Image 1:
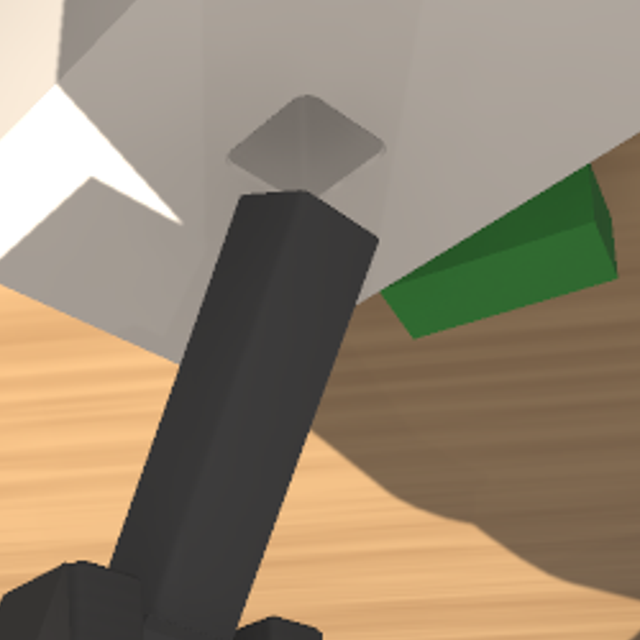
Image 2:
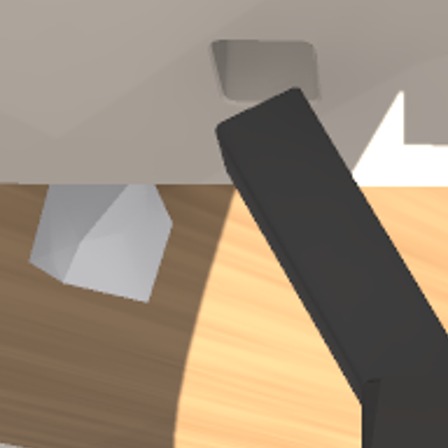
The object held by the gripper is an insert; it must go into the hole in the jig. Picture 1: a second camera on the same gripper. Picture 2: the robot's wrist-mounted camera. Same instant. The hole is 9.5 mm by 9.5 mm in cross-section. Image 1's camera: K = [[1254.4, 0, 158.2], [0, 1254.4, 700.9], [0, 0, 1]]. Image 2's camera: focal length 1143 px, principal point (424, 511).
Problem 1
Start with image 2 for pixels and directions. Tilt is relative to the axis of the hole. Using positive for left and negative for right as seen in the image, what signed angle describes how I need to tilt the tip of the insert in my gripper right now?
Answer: -29.2°
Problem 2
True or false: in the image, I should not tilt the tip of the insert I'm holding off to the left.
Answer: True
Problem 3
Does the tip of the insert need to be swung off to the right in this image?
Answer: Yes.
